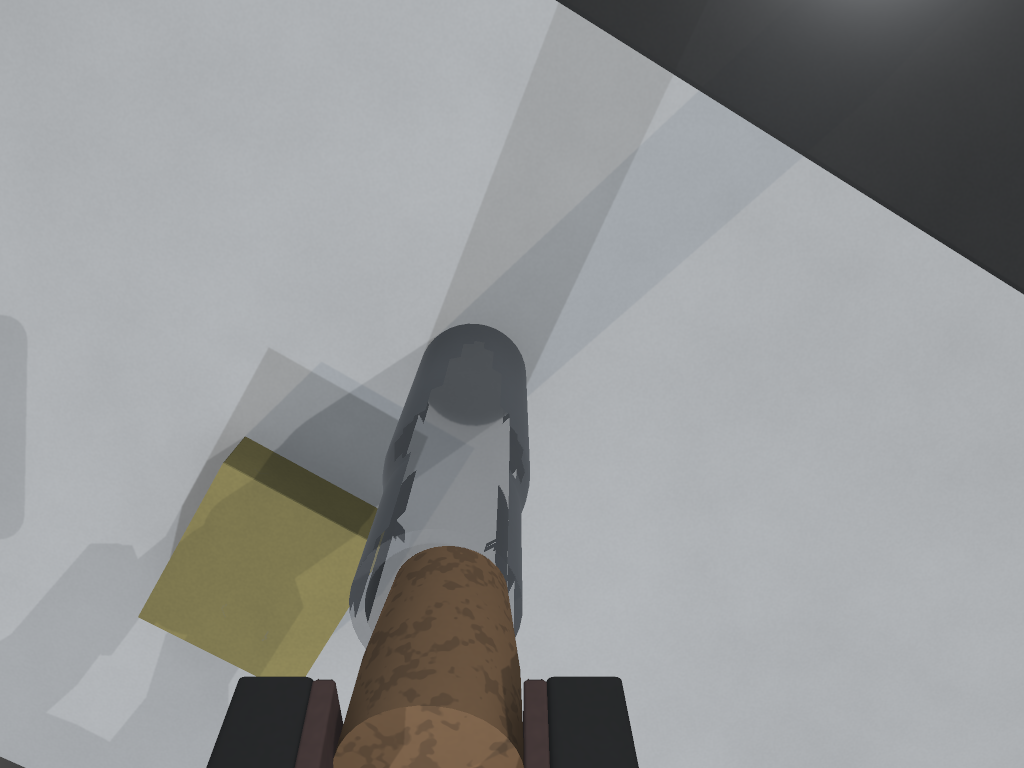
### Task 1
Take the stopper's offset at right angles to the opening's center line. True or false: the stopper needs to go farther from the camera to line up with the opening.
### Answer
True
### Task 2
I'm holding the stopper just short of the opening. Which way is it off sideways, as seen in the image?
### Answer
Right.
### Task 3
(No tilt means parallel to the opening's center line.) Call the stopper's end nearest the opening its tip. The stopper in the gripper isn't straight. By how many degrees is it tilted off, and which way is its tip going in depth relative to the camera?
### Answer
8°, tip toward the camera
